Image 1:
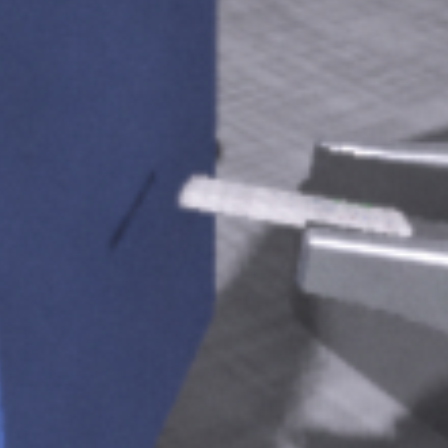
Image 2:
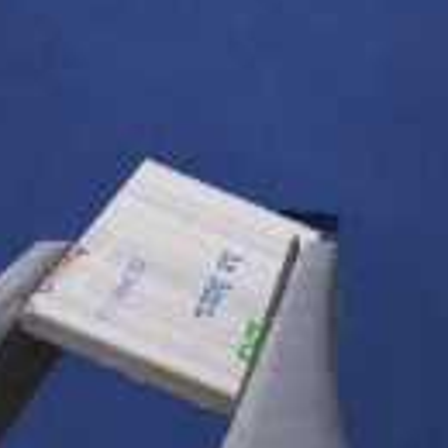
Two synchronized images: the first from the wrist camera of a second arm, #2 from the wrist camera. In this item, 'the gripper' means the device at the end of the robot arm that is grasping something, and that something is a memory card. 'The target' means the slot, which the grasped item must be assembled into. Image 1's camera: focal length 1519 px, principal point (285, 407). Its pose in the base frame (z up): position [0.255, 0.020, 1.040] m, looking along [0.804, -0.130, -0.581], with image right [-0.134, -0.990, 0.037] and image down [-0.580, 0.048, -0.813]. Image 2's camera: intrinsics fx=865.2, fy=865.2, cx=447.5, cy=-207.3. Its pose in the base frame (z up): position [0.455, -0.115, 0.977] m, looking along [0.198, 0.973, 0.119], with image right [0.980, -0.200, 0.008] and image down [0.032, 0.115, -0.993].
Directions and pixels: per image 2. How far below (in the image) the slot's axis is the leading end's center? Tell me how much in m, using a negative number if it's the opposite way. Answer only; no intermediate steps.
-0.005
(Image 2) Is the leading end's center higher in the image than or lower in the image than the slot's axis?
Higher
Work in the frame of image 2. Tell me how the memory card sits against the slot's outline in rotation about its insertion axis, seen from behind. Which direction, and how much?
Clockwise, 23 degrees
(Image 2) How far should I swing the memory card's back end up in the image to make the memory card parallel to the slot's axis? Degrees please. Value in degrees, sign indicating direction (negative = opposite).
7
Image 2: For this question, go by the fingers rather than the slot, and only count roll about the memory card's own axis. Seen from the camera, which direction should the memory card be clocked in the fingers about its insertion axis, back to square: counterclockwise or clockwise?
counterclockwise
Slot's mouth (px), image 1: (132, 211)
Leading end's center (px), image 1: (187, 189)
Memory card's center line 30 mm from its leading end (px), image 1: (391, 225)
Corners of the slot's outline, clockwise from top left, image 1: (154, 167), (154, 181), (108, 258), (108, 243)
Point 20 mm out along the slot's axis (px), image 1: (265, 228)
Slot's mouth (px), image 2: (252, 218)
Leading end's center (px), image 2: (230, 202)
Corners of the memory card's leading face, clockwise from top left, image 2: (147, 158), (320, 231), (314, 246), (140, 173)
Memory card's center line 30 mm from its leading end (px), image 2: (149, 355)
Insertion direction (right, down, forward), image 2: [0.13, 0.12, 0.98]
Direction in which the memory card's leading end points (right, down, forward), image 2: [0.00, 0.00, 1.00]
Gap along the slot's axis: 0.008 m
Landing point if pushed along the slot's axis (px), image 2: (253, 181)
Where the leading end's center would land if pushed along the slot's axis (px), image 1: (131, 182)
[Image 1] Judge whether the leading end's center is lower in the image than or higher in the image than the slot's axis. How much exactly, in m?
Higher, 0.004 m
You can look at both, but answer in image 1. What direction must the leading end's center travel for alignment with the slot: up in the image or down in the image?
Down
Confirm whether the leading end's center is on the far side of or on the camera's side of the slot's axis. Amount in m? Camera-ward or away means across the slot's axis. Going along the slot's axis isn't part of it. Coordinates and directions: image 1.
Camera's side, 0.002 m
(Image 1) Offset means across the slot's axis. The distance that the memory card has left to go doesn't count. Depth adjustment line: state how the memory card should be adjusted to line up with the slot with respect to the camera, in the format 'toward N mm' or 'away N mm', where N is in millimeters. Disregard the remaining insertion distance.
away 2 mm
